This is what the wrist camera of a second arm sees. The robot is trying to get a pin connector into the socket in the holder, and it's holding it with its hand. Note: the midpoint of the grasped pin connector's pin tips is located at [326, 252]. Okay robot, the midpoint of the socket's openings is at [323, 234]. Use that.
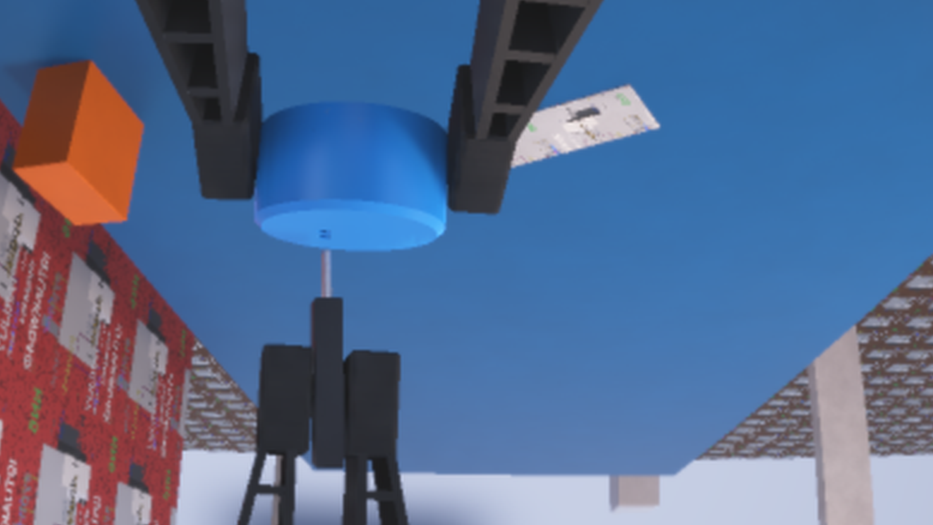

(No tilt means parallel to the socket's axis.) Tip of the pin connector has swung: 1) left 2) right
1
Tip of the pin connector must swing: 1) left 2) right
2
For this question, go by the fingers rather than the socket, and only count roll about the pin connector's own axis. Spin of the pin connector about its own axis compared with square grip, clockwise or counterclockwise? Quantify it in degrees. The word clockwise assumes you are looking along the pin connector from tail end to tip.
Hard to tell from this view: probably between 17° clockwise and 20° counterclockwise. I'd look again from closer, or from another side.
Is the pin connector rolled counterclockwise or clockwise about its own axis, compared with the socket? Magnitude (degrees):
Hard to tell from this view: somewhere between 39° clockwise and 1° clockwise. A closer look or another angle would help.
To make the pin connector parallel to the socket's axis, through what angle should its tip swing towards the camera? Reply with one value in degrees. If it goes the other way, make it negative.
-2
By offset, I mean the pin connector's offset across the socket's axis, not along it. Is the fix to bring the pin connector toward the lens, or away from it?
Toward the lens, 4 mm.
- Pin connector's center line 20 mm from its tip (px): [326, 375]
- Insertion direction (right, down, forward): [0.05, -0.99, 0.12]
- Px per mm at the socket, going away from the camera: 1.4
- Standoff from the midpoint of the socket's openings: 2 mm
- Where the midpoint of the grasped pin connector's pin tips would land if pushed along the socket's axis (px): [326, 240]
